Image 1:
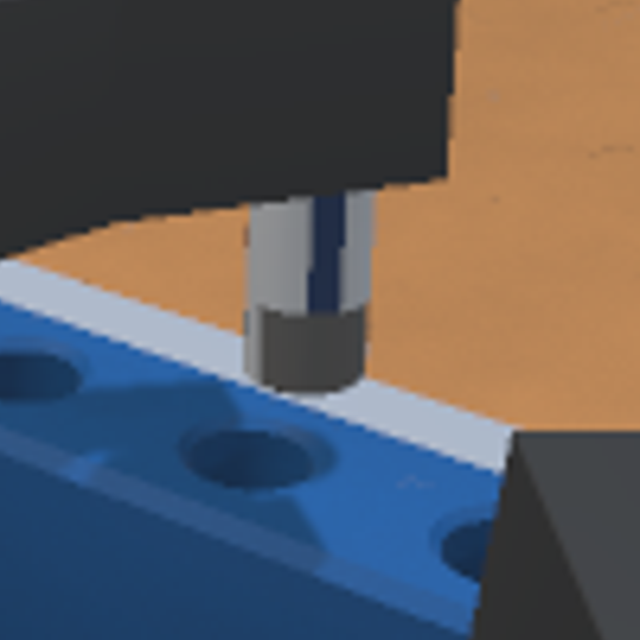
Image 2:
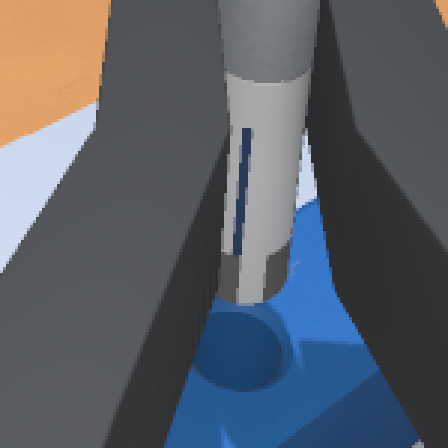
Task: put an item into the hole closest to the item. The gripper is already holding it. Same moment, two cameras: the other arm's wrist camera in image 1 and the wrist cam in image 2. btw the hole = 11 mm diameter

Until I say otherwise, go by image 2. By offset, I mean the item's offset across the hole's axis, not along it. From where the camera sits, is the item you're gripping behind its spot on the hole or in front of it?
Behind
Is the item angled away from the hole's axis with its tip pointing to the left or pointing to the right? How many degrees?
4 deg right
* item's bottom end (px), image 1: (303, 372)
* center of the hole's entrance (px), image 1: (250, 451)
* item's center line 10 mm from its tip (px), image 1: (308, 268)
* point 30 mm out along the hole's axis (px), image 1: (272, 146)
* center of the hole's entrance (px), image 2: (236, 343)
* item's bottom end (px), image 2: (241, 269)
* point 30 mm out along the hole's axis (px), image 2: (276, 156)
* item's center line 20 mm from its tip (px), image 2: (252, 143)
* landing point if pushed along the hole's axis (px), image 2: (232, 312)
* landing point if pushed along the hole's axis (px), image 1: (297, 445)
